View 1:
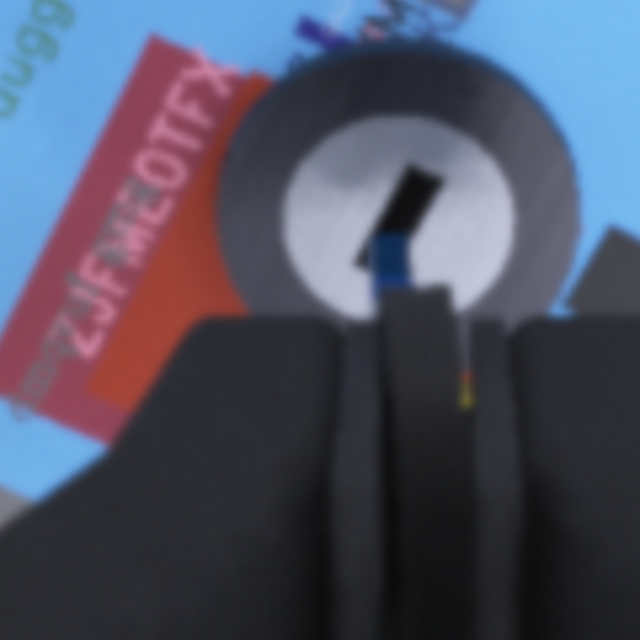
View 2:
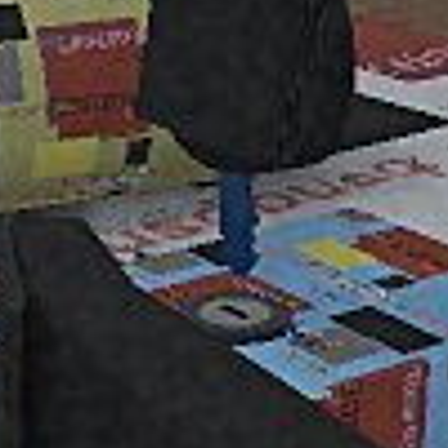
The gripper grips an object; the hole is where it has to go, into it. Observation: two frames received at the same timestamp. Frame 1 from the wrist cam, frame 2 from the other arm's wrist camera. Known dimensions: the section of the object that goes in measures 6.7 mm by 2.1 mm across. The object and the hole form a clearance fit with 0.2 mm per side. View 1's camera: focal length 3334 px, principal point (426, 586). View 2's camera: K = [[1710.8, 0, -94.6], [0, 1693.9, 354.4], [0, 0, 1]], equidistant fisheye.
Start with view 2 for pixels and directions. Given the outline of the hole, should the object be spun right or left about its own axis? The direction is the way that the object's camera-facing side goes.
left
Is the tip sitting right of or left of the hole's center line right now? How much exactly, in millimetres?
right, 1.3 mm
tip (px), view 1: (387, 259)
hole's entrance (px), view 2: (234, 312)
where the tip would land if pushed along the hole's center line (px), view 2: (241, 312)
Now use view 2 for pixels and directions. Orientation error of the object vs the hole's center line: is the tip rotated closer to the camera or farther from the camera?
farther
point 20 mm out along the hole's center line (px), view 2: (236, 204)
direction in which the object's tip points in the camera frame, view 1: [-0.06, -0.54, 0.84]
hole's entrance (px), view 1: (398, 222)
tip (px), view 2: (242, 273)
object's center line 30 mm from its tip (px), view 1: (420, 556)
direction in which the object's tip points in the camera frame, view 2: [0.12, 0.90, 0.42]
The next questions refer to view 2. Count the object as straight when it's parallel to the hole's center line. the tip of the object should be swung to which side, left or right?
left
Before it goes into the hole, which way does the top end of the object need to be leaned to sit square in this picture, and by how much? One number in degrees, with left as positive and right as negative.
-3.0°
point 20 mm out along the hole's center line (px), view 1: (395, 388)
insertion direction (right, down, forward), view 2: [0.06, 0.92, 0.40]
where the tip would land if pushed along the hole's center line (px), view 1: (389, 203)
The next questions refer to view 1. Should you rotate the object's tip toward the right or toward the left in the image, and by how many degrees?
Toward the right, 3.5°
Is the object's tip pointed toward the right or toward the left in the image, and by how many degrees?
Toward the left, 3.5°
